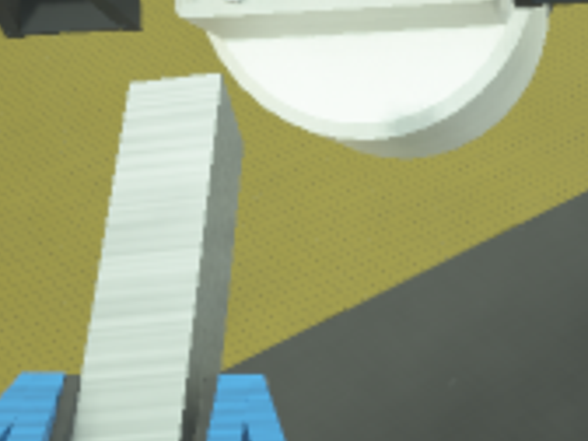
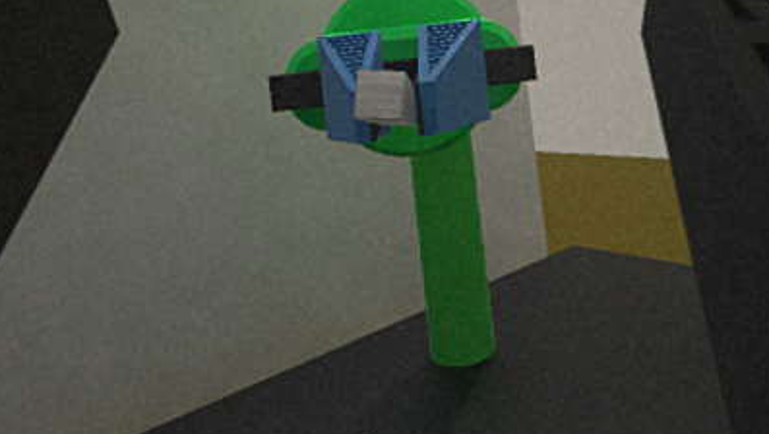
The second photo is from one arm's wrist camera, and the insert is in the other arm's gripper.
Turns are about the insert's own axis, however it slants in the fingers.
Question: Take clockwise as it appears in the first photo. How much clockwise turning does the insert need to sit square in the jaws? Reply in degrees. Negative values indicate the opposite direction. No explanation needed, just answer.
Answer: 9
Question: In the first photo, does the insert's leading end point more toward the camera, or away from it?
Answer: Away
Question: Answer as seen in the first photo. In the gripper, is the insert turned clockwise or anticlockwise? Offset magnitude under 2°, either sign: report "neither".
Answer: Anticlockwise
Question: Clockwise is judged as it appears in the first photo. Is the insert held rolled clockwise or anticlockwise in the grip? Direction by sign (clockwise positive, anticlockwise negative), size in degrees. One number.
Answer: -9
